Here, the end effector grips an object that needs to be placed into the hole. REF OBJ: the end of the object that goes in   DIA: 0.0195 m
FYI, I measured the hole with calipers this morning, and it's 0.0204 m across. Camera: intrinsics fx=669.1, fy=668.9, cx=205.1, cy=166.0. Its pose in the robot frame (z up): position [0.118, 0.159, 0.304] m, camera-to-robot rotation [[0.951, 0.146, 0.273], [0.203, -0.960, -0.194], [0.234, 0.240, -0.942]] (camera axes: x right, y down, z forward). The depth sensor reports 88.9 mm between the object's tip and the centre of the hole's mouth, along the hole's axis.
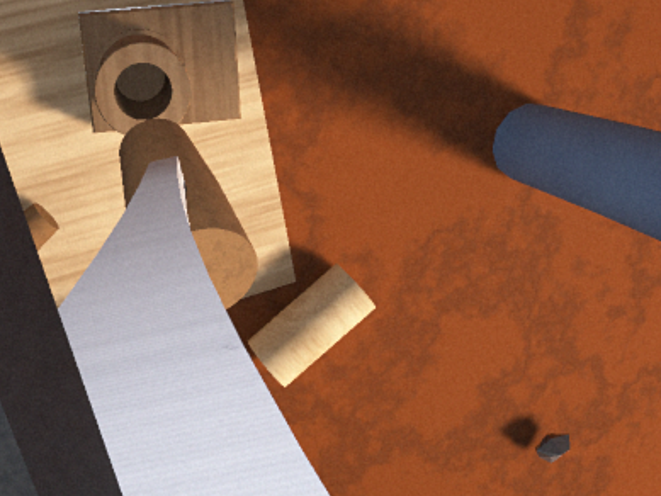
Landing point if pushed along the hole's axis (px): (142, 91)
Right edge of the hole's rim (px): (172, 91)
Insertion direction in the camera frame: [-0.12, -0.25, 0.96]
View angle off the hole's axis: 9°
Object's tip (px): (154, 149)
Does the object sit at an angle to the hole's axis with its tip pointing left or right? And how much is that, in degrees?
Can't tell exactly from this view: probably between 22° left and 17° right. I'd look again from closer, or from another side.
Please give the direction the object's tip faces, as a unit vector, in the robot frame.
[-0.09, 0.31, -0.95]
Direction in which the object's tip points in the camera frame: [-0.25, -0.53, 0.81]
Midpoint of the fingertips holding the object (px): (188, 247)
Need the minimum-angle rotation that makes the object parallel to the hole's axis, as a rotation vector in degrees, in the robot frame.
[-16, -12, -2]
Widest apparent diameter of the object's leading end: 71 px
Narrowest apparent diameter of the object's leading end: 59 px
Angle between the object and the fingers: 20°
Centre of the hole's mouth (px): (143, 91)
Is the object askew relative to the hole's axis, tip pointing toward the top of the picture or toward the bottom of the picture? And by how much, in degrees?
Can't tell exactly from this view: somewhere between 32° up and 8° down. I'd look again from closer, or from another side.
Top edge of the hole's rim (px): (142, 62)
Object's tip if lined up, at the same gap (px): (155, 149)
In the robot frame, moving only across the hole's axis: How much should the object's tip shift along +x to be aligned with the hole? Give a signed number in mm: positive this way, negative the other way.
0.2
